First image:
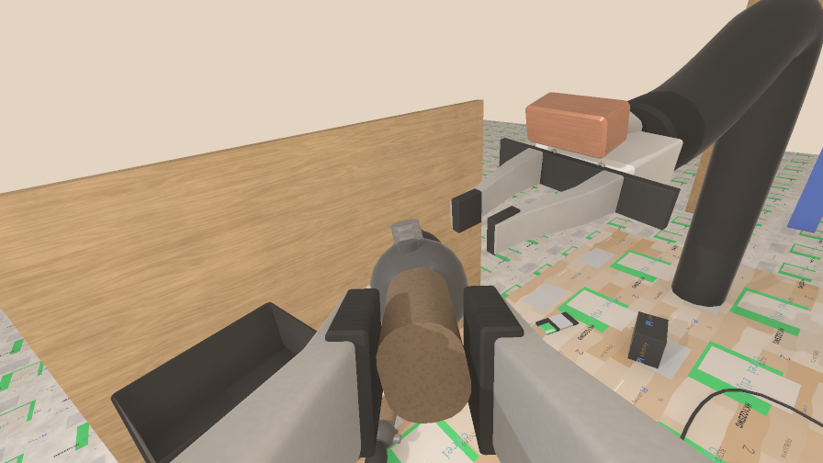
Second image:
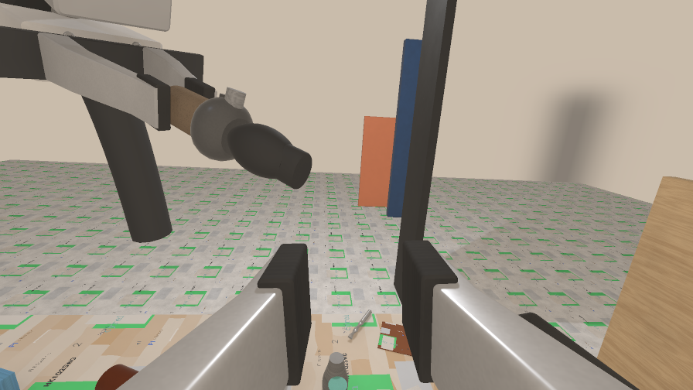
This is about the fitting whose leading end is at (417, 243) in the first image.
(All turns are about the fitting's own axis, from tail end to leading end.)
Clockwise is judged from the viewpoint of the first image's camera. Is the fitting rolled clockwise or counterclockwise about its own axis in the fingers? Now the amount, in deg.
Counterclockwise, 11°
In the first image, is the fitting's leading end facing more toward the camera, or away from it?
Away
